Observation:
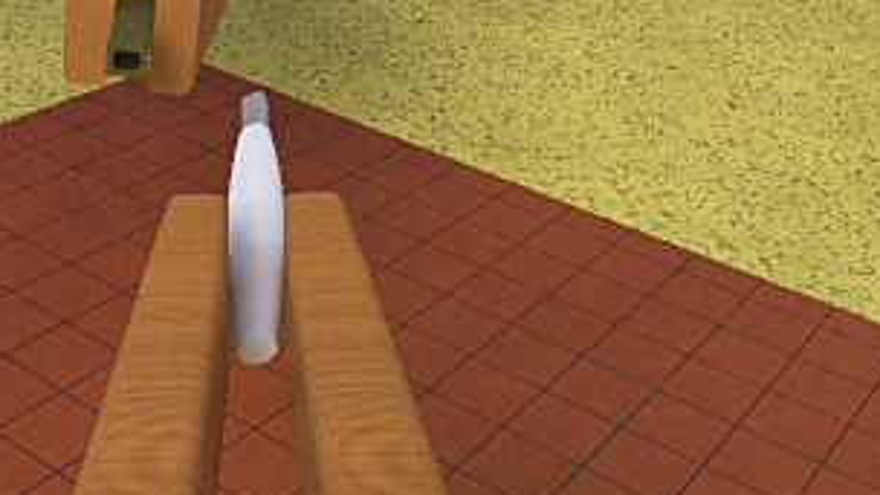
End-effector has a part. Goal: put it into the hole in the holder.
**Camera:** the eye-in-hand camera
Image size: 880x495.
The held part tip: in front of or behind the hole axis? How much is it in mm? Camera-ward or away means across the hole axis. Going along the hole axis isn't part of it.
Behind, 3 mm
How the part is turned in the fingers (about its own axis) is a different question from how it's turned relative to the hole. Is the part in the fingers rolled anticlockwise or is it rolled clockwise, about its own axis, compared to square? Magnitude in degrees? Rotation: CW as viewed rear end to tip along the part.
Can't tell exactly from this view: probably between 10° anticlockwise and 43° anticlockwise. A closer look or another angle would help.
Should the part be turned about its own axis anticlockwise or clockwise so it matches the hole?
Clockwise
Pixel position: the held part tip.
[254, 101]
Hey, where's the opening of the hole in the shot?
[126, 61]
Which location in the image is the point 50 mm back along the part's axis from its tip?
[256, 254]
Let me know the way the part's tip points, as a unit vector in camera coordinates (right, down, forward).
[-0.03, -0.40, 0.92]
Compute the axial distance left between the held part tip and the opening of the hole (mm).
4 mm
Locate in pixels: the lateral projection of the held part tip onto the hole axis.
[124, 70]
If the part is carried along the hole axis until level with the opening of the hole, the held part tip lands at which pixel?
[254, 91]
